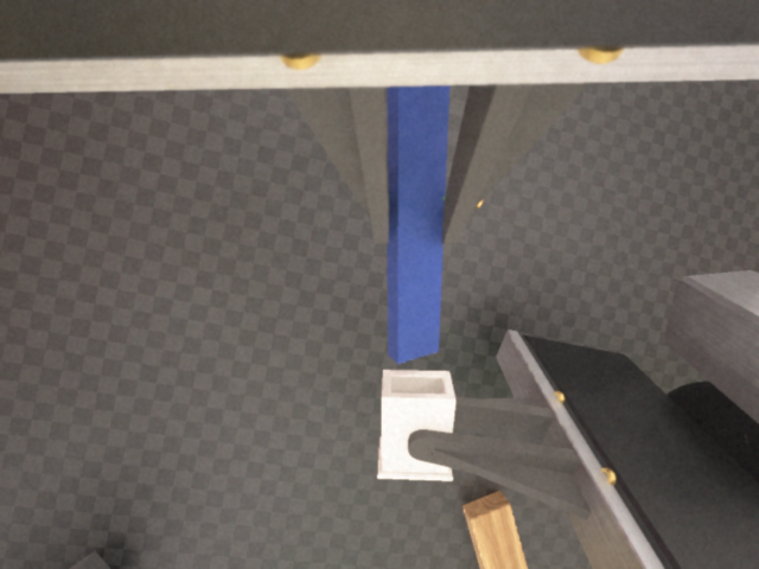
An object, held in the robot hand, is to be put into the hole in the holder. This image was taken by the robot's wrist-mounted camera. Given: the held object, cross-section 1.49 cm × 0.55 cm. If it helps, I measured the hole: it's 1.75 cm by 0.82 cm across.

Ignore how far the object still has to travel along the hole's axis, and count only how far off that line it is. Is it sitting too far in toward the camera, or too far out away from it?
Too far in toward the camera
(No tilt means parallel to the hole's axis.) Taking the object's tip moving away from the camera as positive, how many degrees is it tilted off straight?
-6.8°
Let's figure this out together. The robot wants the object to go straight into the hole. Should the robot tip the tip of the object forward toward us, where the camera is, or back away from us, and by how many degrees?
Back away from us, 6.8 degrees.
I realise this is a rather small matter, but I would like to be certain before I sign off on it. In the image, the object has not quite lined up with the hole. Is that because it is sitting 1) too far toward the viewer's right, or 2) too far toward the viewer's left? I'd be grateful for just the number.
2
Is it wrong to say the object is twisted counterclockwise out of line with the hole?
No
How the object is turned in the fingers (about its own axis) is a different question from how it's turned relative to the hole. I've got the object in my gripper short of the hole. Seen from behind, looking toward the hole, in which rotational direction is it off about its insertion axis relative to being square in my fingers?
Counter-clockwise
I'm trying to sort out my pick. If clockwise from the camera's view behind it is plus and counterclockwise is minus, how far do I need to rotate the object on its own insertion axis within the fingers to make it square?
31.4°
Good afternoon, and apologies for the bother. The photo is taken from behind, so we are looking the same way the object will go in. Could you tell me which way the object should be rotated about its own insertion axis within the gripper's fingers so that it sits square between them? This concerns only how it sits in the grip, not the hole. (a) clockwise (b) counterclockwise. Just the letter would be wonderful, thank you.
a
